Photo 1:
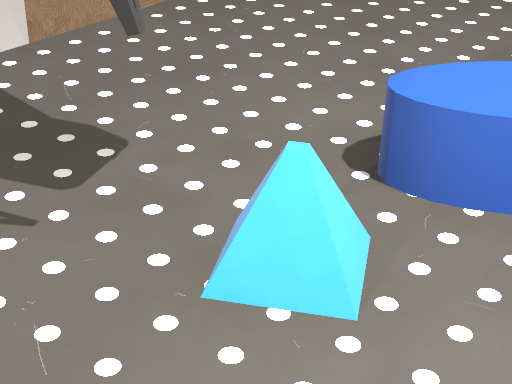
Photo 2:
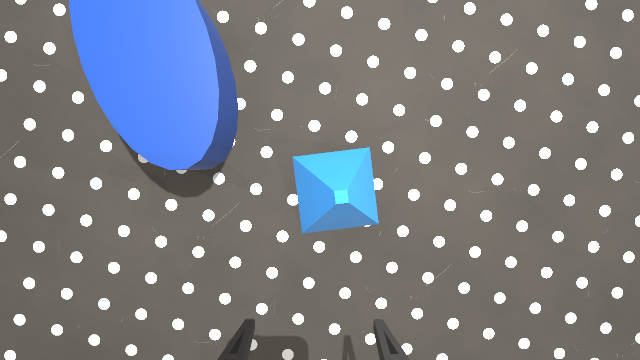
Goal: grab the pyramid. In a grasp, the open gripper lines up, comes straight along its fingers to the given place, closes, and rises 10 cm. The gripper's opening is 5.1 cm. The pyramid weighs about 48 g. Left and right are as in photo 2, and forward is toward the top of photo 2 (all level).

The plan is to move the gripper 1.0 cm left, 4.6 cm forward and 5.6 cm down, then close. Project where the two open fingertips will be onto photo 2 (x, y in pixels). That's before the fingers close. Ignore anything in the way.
(255, 202) and (340, 203)

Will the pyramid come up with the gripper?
No
